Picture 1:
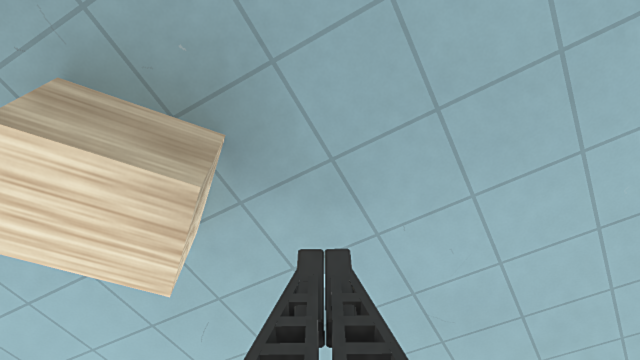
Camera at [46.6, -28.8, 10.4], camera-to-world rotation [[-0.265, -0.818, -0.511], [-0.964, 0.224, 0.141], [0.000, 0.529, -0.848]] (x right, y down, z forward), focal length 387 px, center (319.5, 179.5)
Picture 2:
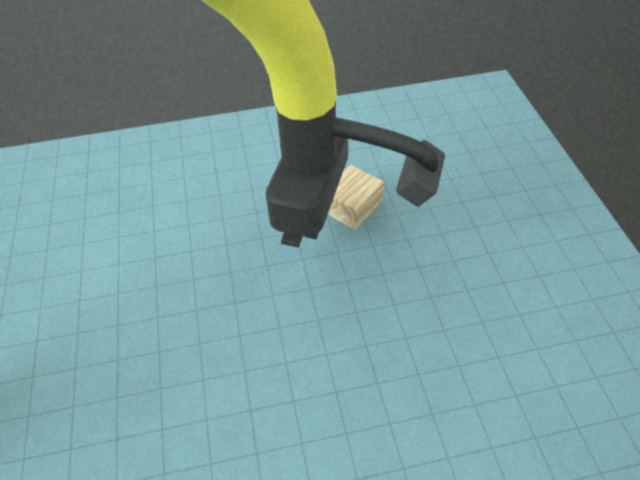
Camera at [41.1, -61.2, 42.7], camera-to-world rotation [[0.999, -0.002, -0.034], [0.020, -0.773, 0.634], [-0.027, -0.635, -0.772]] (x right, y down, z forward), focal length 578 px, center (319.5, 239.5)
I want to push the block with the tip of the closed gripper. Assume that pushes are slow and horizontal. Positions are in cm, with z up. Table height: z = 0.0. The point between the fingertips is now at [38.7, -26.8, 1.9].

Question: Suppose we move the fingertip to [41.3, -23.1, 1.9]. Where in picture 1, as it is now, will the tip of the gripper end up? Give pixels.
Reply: [172, 221]

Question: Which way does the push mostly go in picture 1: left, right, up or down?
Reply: left

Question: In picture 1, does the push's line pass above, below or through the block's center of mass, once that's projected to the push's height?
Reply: Through it

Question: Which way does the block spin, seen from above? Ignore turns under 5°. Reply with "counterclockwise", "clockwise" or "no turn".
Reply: no turn

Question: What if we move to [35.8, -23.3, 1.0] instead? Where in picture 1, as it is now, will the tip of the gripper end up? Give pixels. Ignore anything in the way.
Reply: [252, 319]
